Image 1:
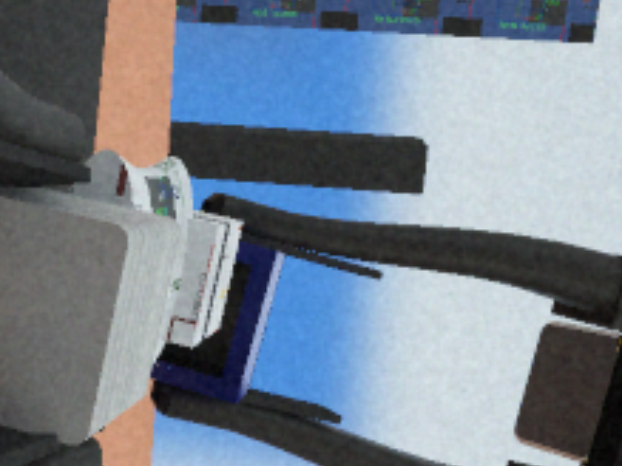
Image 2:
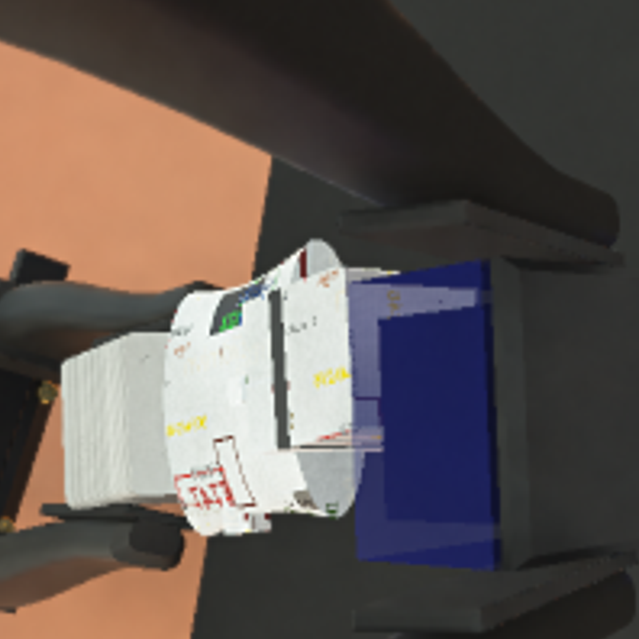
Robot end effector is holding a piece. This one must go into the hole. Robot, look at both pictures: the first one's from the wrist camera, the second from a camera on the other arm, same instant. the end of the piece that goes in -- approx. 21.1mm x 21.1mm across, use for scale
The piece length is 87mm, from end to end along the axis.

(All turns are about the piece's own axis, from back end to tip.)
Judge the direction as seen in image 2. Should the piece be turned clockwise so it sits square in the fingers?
yes
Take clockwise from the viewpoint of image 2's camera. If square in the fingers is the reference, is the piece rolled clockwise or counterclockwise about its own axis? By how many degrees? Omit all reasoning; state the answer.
counterclockwise, 17°
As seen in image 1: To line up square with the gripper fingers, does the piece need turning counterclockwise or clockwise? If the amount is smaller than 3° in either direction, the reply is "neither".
counterclockwise
